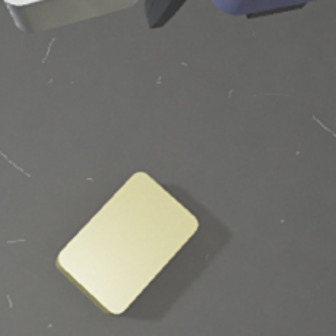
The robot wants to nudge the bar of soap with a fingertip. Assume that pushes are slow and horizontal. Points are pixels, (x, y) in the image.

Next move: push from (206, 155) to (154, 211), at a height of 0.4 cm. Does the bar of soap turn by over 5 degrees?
No
